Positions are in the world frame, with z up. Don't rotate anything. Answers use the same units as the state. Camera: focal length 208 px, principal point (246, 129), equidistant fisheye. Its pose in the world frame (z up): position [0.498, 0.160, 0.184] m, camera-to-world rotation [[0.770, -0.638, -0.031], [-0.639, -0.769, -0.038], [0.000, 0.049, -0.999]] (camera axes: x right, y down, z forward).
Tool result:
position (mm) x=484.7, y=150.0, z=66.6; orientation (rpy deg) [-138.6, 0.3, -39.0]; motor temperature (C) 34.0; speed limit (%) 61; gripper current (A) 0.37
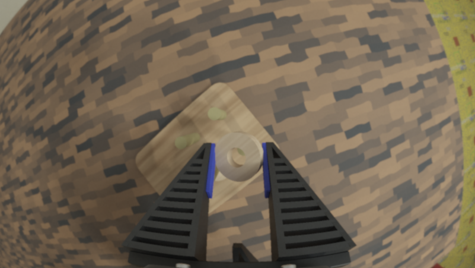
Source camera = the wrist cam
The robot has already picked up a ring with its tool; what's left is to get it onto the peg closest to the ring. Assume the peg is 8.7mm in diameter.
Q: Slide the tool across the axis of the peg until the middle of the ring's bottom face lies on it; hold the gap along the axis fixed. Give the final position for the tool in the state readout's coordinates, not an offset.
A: x=486.0, y=149.2, z=66.6

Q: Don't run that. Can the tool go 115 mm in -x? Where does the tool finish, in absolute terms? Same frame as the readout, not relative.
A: x=369.7, y=150.0, z=66.6

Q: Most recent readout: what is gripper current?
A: 0.37 A
